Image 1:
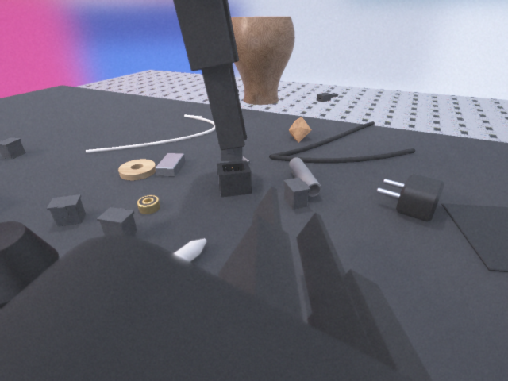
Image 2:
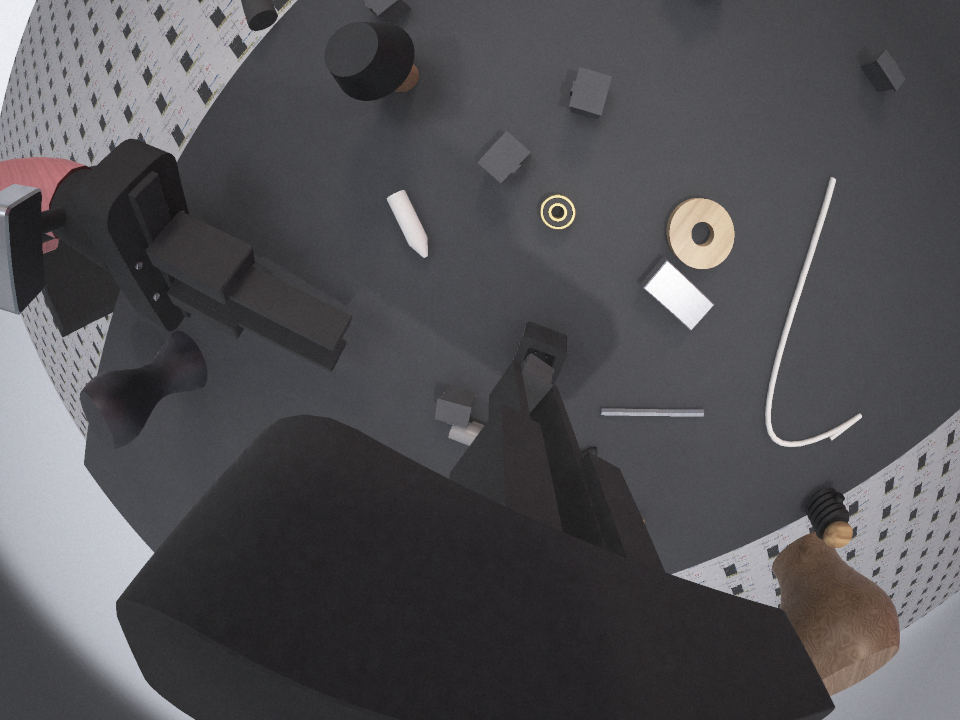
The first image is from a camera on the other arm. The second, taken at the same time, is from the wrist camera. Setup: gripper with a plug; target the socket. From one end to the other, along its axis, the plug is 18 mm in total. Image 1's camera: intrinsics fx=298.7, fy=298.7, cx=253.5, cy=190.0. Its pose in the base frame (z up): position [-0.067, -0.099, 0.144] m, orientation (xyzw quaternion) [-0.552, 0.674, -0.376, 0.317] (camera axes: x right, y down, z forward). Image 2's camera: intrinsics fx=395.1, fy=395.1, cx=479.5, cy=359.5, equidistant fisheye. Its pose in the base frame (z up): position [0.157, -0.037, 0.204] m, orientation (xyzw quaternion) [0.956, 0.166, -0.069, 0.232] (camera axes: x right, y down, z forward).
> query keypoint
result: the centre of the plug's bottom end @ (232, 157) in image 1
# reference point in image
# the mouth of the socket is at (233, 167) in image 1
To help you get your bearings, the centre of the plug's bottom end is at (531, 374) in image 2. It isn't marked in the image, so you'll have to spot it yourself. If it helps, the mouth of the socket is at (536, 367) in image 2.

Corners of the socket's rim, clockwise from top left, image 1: (222, 164), (242, 162), (245, 170), (223, 172)
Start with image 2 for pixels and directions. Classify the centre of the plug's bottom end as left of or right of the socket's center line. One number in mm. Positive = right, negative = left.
-1
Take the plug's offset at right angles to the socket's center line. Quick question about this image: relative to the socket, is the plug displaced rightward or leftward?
It's displaced leftward.
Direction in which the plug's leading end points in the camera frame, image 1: [-0.01, 0.83, 0.56]
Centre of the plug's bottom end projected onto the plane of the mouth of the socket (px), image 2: (533, 365)
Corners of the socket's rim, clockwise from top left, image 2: (528, 346), (556, 357), (542, 388), (516, 378)
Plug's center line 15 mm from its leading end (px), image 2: (526, 389)
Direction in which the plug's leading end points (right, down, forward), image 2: [0.27, -0.41, 0.87]
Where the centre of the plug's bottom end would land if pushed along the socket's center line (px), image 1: (232, 168)
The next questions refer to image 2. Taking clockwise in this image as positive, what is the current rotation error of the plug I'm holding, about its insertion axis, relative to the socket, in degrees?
+14°
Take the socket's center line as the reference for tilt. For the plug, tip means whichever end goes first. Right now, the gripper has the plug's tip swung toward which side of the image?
Right
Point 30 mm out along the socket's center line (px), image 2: (530, 397)
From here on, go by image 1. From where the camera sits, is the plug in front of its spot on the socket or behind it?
in front
